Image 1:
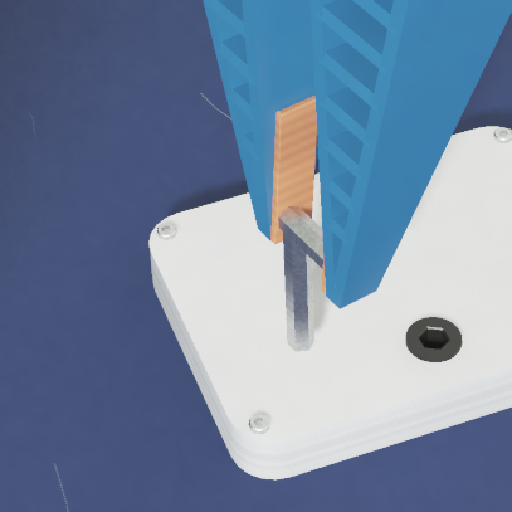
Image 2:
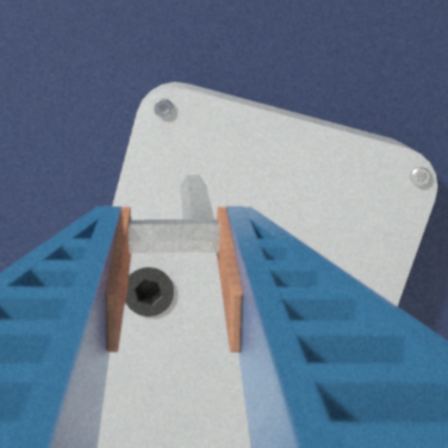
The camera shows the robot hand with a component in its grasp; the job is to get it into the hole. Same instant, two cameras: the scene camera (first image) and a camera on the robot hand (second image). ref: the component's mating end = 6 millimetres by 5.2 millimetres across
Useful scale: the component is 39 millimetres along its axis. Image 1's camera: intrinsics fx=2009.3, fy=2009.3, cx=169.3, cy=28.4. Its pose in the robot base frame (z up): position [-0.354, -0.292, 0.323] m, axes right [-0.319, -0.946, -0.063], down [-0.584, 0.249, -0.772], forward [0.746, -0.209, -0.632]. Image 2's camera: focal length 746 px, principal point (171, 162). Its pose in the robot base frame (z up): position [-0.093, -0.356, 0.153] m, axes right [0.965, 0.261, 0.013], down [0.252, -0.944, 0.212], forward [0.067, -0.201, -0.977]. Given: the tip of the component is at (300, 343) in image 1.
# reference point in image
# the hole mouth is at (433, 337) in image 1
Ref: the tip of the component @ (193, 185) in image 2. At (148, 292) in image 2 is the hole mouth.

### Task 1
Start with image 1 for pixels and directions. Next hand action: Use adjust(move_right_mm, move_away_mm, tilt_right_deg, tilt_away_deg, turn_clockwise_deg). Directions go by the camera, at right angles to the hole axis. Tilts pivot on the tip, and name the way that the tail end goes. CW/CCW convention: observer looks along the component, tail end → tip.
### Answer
adjust(29.1, 9.6, 0, 0, 15)
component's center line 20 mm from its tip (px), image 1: (298, 279)
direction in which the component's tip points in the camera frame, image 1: [0.06, 0.77, 0.63]
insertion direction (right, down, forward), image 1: [0.06, 0.77, 0.63]
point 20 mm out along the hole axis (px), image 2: (146, 328)
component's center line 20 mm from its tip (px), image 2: (197, 210)
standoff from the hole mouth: 8 mm
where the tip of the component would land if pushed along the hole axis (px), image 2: (191, 177)
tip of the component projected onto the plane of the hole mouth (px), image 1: (301, 369)
